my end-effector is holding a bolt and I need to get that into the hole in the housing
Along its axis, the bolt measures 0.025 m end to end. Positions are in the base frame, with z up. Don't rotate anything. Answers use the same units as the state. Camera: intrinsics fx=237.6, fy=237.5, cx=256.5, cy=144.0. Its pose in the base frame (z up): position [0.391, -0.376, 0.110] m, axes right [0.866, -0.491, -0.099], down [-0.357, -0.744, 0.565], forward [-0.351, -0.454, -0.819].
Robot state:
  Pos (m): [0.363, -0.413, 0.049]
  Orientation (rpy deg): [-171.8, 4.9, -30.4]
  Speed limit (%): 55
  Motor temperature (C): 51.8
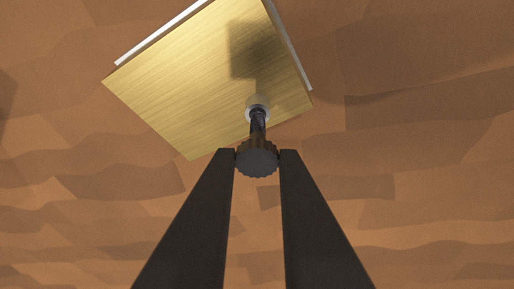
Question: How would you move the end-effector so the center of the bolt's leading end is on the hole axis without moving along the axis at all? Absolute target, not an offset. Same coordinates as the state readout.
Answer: [0.363, -0.413, 0.049]
